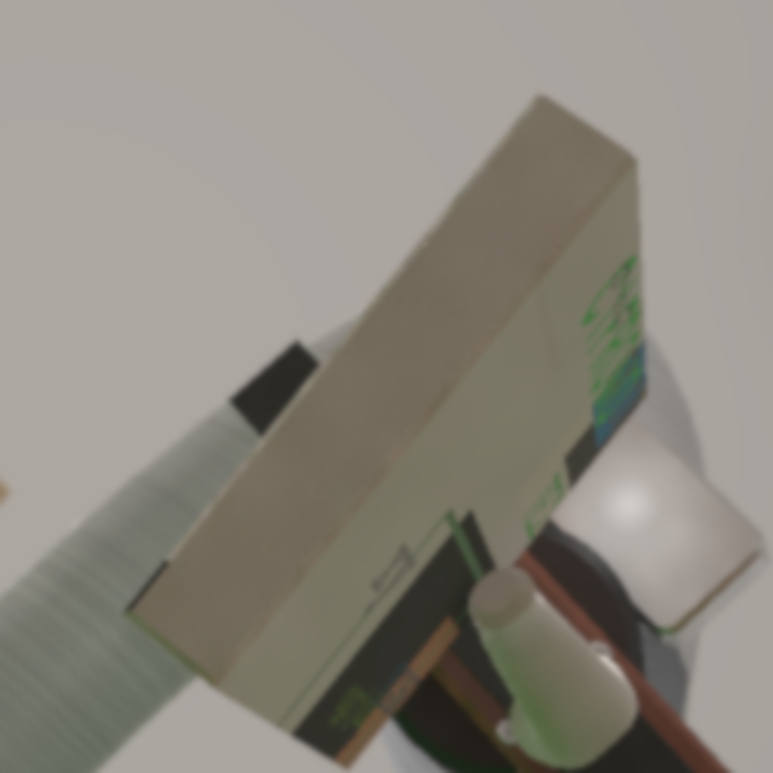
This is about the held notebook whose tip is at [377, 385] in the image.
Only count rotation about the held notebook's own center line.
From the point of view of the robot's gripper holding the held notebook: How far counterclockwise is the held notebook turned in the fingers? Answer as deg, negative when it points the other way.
-11

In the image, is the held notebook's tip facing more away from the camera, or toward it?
toward

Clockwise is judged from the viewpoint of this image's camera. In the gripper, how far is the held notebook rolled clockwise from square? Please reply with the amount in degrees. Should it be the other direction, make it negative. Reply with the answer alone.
-11

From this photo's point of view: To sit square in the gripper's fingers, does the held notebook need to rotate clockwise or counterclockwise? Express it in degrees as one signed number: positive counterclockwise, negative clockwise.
-11

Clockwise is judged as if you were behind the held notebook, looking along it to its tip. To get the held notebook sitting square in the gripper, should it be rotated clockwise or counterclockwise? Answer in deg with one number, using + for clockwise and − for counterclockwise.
-11
